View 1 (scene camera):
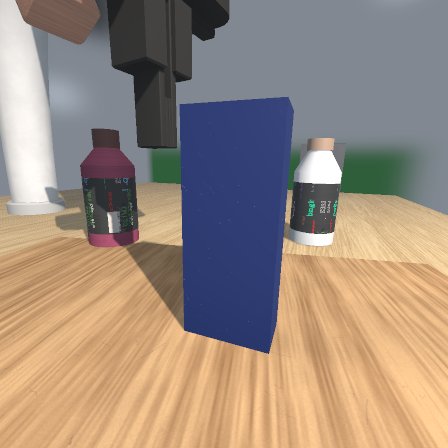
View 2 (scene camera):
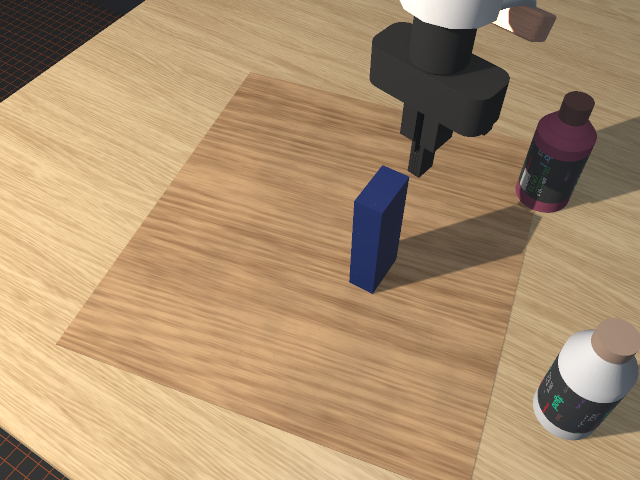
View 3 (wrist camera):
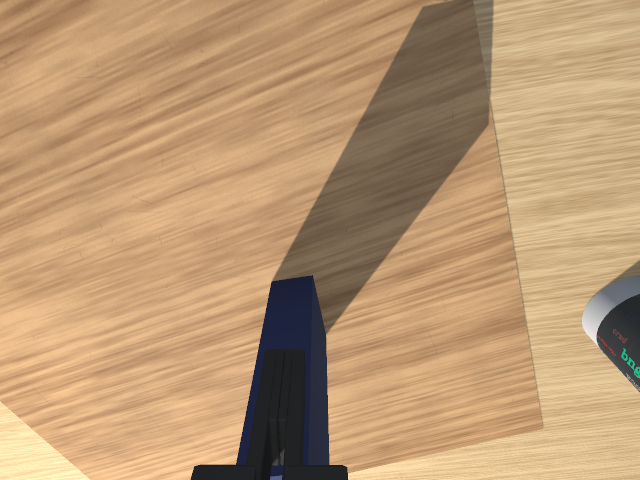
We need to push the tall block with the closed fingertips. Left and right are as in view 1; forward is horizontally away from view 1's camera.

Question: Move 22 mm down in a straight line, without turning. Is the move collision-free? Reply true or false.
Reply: true
